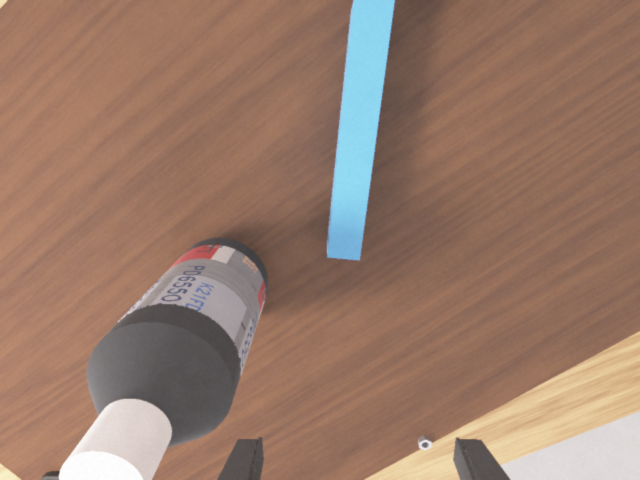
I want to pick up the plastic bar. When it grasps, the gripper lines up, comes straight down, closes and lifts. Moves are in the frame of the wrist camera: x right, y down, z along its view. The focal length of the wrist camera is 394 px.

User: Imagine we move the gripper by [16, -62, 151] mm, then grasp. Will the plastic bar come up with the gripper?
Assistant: Yes

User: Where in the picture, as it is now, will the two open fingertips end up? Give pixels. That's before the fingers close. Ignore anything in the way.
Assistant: [319, 235] and [400, 234]

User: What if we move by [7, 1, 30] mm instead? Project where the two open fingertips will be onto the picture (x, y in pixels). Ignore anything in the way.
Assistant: [295, 406] and [446, 406]

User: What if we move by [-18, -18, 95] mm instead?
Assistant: [255, 319] and [357, 318]
